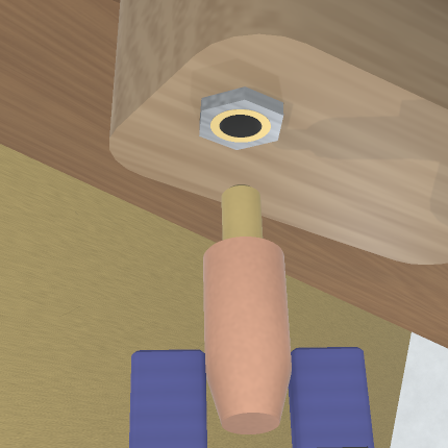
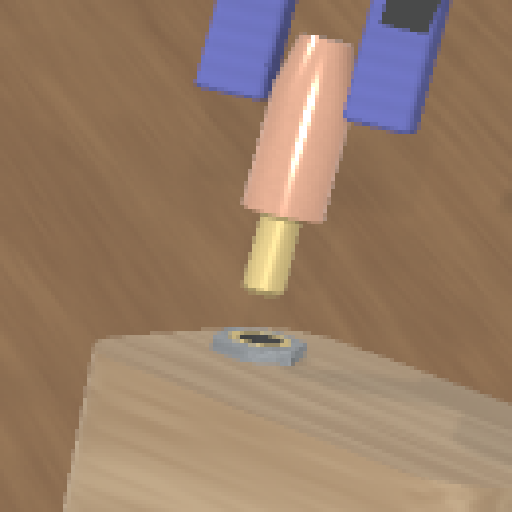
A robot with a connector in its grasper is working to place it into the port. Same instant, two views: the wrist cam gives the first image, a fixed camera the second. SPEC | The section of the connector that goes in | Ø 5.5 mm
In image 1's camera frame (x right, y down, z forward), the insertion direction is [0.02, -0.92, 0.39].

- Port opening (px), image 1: (240, 126)
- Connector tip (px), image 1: (240, 192)
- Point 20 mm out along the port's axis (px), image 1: (238, 258)
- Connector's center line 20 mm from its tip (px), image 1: (246, 317)
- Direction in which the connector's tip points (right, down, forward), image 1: [-0.03, -0.86, 0.51]
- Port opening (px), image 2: (260, 338)
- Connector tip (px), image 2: (261, 294)
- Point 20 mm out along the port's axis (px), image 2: (287, 193)
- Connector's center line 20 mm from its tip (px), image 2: (299, 147)
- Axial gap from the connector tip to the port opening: 7.2 mm
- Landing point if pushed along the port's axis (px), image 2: (251, 347)
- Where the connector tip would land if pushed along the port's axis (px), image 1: (241, 148)

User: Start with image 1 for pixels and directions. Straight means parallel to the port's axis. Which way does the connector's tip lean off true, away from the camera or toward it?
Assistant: Away

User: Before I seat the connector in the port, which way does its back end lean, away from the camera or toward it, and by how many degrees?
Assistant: Toward the camera, by 8 degrees.

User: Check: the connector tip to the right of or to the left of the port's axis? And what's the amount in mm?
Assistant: 0.1 mm right

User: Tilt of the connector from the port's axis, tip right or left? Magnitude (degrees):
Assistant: 3° left

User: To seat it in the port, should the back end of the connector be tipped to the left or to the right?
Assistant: left

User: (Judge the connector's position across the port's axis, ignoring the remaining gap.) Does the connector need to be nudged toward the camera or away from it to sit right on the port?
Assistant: Toward it

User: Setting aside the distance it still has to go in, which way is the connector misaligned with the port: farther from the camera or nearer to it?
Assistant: Farther

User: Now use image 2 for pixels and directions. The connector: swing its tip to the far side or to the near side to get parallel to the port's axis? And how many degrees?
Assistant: 7° to the far side

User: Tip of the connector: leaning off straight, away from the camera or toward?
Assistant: Toward
